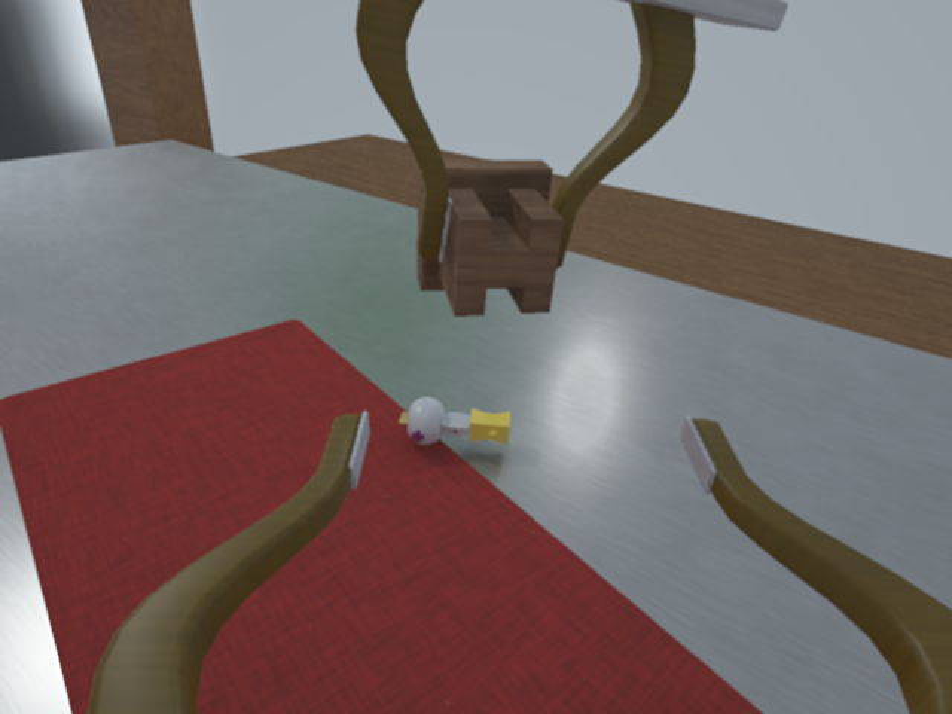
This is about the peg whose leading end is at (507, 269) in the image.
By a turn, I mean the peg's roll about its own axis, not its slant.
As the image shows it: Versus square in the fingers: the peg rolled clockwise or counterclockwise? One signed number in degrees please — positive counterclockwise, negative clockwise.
7
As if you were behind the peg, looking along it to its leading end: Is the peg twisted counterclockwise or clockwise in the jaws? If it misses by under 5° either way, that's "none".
Clockwise
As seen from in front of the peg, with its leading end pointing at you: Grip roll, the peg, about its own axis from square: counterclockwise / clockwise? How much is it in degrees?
7° counterclockwise
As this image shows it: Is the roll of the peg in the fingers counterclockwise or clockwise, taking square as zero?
Counterclockwise
